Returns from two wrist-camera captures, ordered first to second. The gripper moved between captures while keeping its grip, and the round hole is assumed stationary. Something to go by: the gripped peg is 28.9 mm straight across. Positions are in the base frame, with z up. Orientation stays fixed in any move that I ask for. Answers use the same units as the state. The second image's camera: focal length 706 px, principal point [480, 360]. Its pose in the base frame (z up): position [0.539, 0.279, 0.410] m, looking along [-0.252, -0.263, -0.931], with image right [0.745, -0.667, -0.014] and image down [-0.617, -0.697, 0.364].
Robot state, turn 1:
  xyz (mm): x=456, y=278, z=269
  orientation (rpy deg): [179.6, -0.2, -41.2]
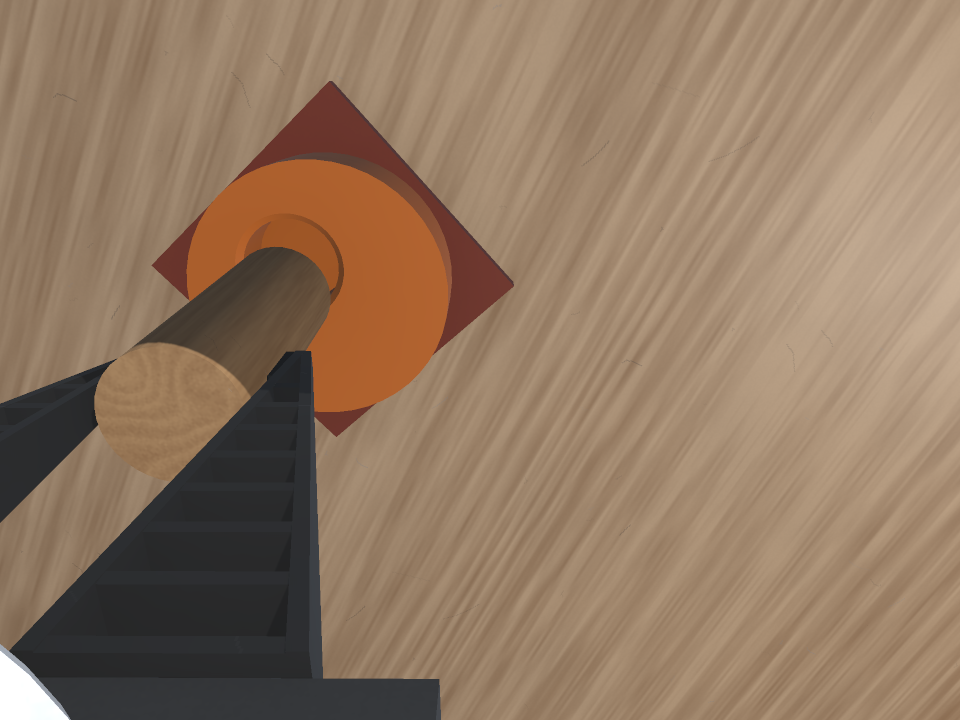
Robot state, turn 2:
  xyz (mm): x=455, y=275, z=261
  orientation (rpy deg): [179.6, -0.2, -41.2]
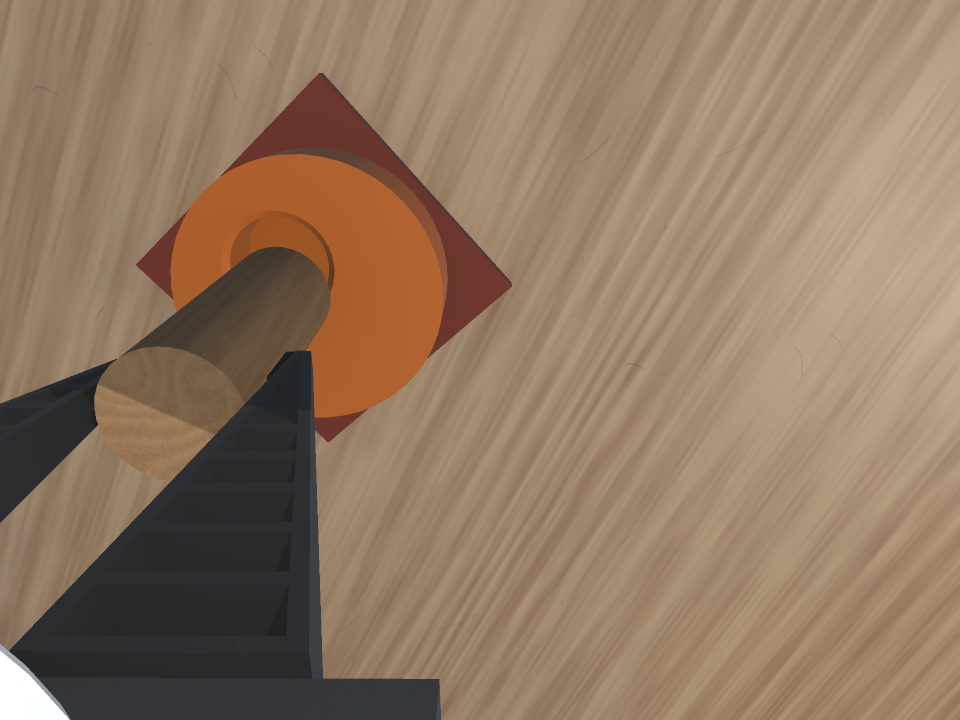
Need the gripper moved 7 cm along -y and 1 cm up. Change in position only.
x=0, y=-70, z=10
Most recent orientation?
[179.6, -0.2, -41.2]
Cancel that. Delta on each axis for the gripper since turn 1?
x=-1, y=-3, z=-8
